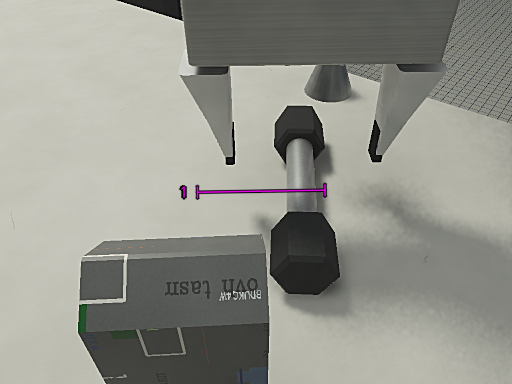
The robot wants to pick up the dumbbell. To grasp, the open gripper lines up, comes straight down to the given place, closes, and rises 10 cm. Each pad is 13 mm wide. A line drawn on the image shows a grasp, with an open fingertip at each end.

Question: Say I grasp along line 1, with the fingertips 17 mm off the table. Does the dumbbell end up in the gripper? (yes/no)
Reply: yes
